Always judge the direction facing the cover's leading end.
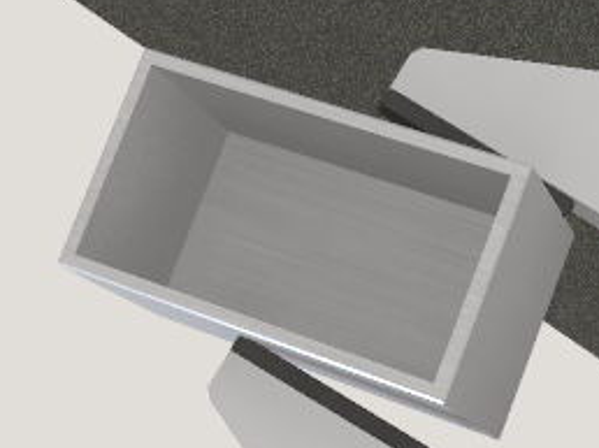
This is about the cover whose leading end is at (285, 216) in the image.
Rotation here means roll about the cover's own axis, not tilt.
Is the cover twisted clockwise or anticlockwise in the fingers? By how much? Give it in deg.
9° anticlockwise
